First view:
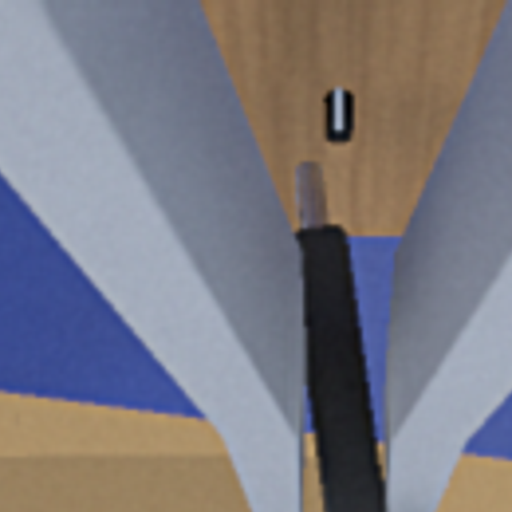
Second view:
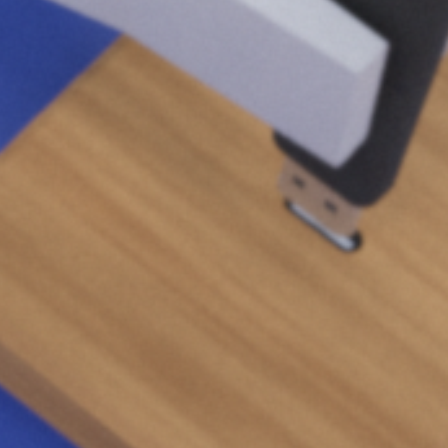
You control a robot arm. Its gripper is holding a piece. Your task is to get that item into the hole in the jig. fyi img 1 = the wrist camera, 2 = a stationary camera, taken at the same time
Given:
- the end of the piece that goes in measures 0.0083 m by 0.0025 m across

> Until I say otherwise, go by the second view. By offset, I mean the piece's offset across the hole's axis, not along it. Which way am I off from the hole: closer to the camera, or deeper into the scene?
Closer to the camera.
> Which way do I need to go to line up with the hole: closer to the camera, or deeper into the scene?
Deeper into the scene.
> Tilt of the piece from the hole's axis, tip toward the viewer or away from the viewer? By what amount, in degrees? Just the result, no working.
Toward, 6°
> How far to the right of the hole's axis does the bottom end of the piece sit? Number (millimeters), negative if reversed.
-1.0
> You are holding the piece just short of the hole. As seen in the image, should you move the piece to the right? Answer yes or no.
Yes
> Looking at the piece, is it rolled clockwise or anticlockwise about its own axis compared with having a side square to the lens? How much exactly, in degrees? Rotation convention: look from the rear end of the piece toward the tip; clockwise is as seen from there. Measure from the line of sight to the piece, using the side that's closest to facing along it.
Clockwise, 22°
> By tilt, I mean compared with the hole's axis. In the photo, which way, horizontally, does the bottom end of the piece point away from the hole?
Left
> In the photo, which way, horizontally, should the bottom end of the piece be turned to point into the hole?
Right
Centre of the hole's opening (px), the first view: (338, 117)
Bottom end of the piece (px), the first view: (308, 184)
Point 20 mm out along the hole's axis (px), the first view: (341, 323)
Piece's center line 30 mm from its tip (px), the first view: (352, 495)
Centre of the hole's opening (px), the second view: (323, 220)
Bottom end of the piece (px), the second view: (315, 208)
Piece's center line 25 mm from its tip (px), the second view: (375, 38)
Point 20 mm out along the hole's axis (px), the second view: (353, 105)
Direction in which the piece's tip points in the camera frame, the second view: [-0.15, 0.61, 0.78]
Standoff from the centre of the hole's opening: 6.4 mm
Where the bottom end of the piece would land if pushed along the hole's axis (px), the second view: (306, 243)
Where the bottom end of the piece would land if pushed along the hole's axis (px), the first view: (307, 119)
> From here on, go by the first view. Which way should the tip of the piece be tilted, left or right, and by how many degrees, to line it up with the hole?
Right, 7 degrees
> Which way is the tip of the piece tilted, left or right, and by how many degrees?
Left, 7 degrees
